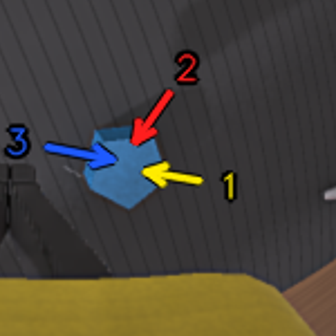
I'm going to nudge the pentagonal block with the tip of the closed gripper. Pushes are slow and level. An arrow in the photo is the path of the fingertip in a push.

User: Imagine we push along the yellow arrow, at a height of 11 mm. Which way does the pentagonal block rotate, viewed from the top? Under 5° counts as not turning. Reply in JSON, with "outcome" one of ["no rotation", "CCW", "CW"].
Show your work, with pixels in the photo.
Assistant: The push goes from (199, 180) to (146, 171).
In the photo, it goes mostly left.
The center of mass is at (124, 164).
The push's line passes through the center of mass.
Pushing left, through the center of mass, slides it with almost no turn.
Answer: {"outcome": "no rotation"}
